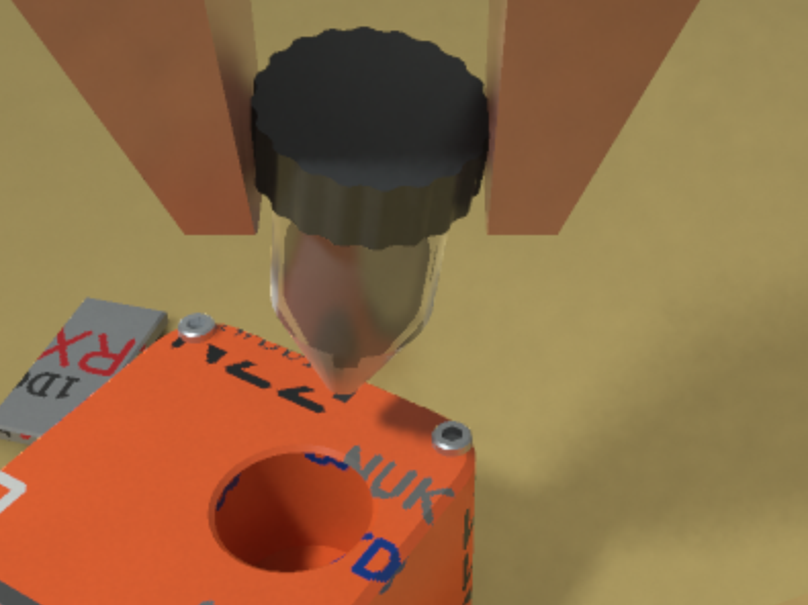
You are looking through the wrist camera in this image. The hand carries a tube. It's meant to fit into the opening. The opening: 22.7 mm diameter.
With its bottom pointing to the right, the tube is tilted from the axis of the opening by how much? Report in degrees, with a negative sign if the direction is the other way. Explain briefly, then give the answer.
Bottom at (342, 379)
50 mm back along its center line: (372, 111)
If it were straight, that would be at (318, 61)
The difference has a component of 45.9 px to the right
At about 8.84 px/mm, that's 45.9 / 8.84 = 5.2 mm
Its top leans asin(5.2 / 50) = 6° that way, so its bottom points to the left
=> -6
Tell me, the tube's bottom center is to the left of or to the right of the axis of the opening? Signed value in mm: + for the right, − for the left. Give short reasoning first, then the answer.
Bottom at (342, 379), opening at (293, 505)
Gap along the axis ≈ 12.1 mm
Pushed straight in, it lands at (347, 439)
Its miss has a component of 60.0 px to the right
Scale that way ≈ 6.84 px/mm
Offset = 60.0 / 6.84 = 8.8 mm
=> +8.8
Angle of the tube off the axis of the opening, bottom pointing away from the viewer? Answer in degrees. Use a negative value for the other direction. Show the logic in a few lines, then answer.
If it were straight, the tube would be seen about 48° from end-on
It's seen about 37° from end-on
Its top leans 48 - 37 = 11° toward the viewer, so its bottom points away from the viewer
=> +11
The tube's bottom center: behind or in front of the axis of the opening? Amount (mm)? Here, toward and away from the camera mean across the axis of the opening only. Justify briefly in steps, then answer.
Bottom at (342, 379), opening at (293, 505)
Gap along the axis ≈ 12.1 mm
Pushed straight in, it lands at (347, 439)
Its miss has a component of 60.1 px away from the viewer
Scale that way ≈ 4.96 px/mm
Offset = 60.1 / 4.96 = 12.1 mm
=> 12.1 mm behind
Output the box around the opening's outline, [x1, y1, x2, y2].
[213, 448, 372, 567]
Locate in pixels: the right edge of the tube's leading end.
(361, 379)
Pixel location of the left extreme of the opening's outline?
(213, 514)
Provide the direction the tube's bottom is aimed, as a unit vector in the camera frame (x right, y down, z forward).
[-0.12, 0.60, 0.79]
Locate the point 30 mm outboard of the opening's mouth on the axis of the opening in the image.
(273, 346)
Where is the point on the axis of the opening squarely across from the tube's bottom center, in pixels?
(286, 445)
